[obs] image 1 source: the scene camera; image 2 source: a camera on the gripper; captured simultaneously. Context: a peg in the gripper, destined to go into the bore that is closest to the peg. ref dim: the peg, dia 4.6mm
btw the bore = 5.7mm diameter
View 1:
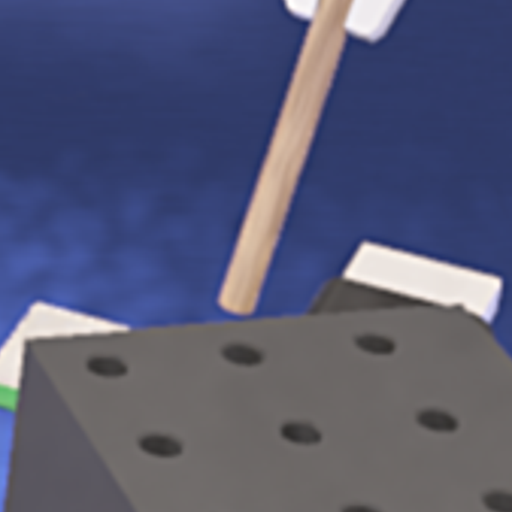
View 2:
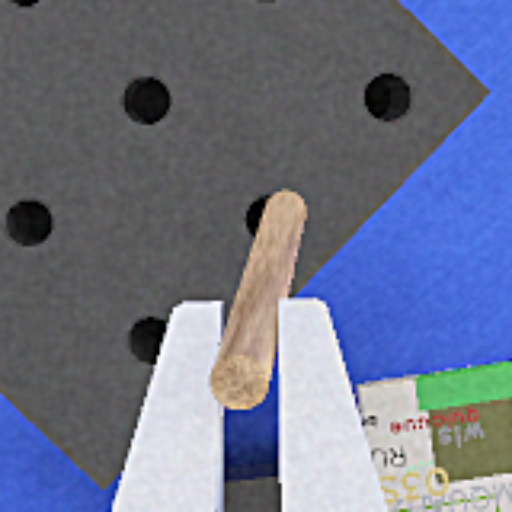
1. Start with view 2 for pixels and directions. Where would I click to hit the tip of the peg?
[285, 210]
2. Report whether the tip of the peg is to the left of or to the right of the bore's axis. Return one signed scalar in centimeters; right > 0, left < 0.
0.15
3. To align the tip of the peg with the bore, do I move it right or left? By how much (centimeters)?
Left, 0.15 cm
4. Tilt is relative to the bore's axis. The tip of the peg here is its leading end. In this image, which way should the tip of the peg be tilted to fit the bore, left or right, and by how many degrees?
Left, 6 degrees
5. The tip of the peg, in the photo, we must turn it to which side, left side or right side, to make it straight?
left
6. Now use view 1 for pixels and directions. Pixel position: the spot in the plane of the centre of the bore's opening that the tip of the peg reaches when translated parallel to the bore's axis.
[228, 354]
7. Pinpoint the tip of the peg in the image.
[235, 305]
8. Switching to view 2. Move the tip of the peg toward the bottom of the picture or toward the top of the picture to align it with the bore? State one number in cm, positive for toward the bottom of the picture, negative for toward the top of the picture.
0.16
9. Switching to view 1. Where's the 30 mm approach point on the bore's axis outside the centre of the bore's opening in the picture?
[272, 162]
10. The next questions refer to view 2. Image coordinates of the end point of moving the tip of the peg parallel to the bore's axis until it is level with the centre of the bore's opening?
[282, 206]
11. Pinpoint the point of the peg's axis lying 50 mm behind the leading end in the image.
[246, 352]
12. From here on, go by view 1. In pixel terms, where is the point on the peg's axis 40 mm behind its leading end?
[324, 42]
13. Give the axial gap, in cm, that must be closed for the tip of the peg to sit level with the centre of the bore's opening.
0.79 cm
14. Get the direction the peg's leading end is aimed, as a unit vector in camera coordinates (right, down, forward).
[-0.25, 0.91, 0.34]
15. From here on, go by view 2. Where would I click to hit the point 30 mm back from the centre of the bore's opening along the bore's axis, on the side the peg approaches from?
[280, 242]
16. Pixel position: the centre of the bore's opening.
[269, 219]
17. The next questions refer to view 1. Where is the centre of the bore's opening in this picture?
[243, 353]
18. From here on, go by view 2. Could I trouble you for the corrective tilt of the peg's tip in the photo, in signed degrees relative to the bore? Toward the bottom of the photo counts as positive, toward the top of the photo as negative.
+10°
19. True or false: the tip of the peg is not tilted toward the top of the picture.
False
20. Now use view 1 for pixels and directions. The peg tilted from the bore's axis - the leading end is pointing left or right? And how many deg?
Left, 9 degrees
